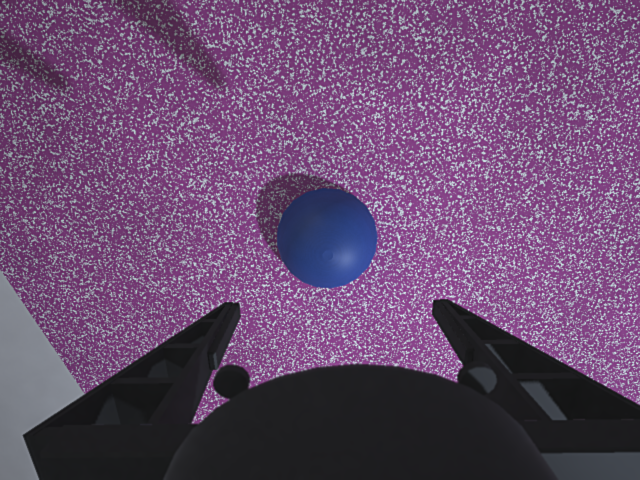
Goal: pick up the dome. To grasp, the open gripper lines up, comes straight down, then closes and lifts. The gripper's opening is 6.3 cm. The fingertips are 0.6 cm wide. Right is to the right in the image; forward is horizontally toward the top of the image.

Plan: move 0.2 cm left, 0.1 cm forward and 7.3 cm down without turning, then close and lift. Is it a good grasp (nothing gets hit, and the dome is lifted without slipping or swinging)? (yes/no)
no

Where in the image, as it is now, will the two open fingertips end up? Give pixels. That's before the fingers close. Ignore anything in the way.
[268, 238] and [385, 237]
